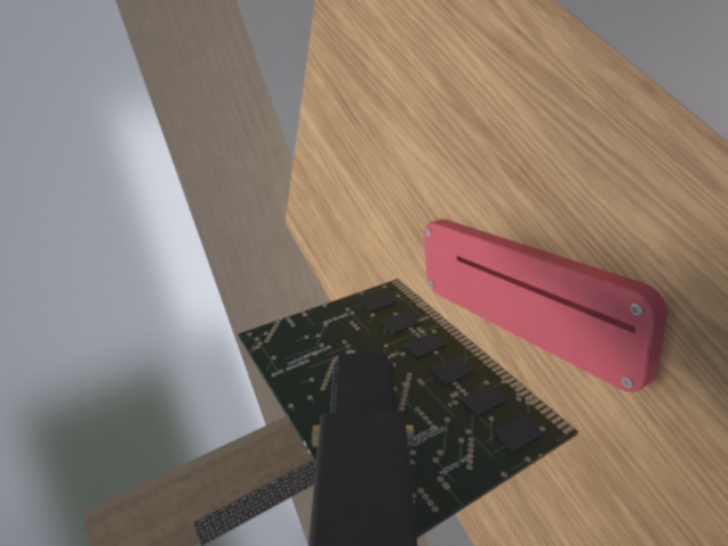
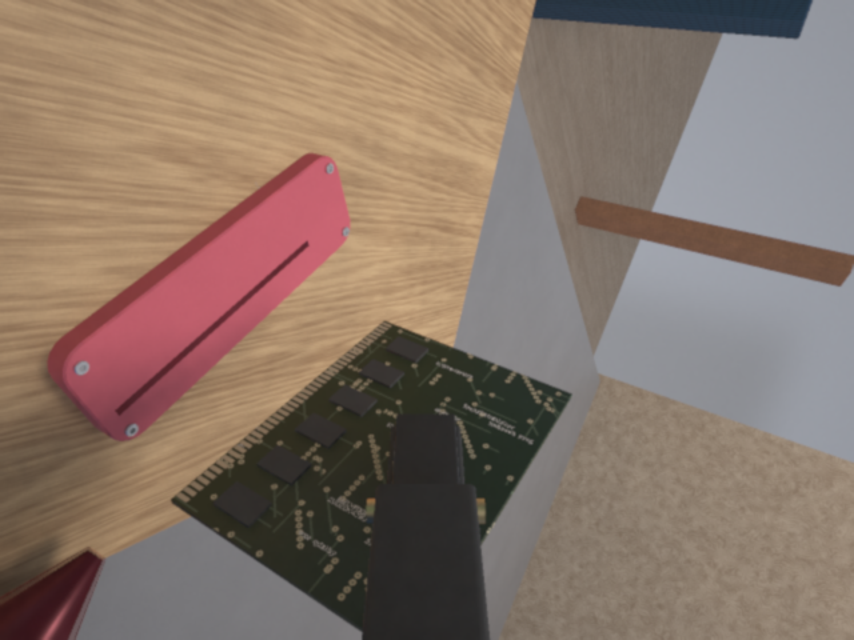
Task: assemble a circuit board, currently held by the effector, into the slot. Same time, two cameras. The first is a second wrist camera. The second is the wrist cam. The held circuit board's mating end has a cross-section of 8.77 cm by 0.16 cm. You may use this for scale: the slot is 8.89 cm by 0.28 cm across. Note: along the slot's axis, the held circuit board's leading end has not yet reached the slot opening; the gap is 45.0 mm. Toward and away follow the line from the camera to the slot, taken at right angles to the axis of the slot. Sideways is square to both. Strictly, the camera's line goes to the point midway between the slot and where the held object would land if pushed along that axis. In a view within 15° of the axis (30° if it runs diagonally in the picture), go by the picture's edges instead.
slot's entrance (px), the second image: (224, 317)
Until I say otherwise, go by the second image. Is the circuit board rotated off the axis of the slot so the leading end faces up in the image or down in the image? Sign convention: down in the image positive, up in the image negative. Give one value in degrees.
-1
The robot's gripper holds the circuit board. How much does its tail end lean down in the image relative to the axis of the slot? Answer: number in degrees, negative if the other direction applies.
1
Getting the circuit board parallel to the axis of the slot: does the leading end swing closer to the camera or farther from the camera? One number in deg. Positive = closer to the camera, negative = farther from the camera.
-1
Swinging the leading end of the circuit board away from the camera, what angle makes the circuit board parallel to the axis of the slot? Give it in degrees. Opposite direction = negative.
1
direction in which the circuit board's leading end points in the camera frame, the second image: [-0.85, -0.32, 0.42]
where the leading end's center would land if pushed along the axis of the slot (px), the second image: (192, 345)
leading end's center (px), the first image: (471, 342)
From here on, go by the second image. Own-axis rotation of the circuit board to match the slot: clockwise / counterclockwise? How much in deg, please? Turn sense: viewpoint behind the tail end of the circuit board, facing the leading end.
12 degrees counterclockwise
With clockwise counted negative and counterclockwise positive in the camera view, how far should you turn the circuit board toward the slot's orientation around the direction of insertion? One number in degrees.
+12°
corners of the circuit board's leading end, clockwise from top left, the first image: (401, 280), (572, 426), (571, 429), (401, 284)
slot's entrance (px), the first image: (530, 287)
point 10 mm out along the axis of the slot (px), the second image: (245, 326)
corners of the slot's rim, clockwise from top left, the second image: (117, 408), (305, 241), (307, 247), (122, 413)
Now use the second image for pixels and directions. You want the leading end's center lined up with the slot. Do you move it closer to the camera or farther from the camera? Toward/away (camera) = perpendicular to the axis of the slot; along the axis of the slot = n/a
farther
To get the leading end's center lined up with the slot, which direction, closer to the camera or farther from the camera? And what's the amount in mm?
6.8 mm farther
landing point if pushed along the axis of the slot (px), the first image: (560, 300)
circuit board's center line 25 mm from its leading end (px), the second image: (366, 429)
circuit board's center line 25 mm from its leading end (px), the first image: (413, 369)
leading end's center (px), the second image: (296, 395)
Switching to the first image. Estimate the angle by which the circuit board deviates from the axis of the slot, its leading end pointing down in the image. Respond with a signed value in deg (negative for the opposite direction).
1
